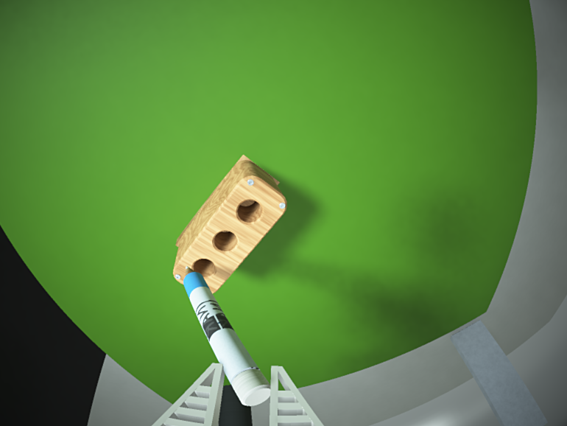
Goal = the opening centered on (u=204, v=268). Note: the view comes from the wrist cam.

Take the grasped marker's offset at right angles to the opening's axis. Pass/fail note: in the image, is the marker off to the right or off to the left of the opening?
Off to the left
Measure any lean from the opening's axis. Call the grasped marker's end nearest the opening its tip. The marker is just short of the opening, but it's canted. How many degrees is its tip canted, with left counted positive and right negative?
+17°
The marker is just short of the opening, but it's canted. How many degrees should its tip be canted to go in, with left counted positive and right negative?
-17°
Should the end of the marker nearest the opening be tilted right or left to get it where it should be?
right
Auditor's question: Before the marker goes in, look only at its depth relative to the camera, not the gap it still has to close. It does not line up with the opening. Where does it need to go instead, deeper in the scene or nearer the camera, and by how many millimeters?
Deeper in the scene, 4 mm
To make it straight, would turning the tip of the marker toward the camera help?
Yes
